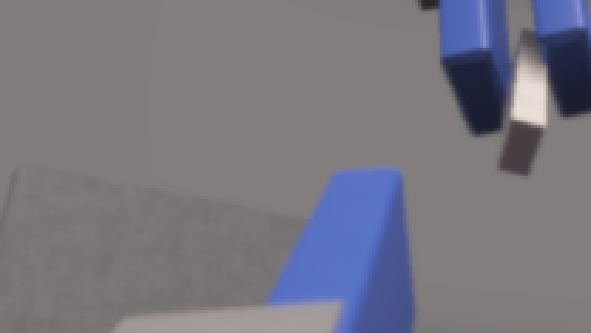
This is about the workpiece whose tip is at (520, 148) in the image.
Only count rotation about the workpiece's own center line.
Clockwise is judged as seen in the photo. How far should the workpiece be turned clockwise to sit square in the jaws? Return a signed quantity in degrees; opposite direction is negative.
-29
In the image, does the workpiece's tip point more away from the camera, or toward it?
toward
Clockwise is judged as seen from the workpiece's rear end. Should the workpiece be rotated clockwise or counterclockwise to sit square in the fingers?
clockwise
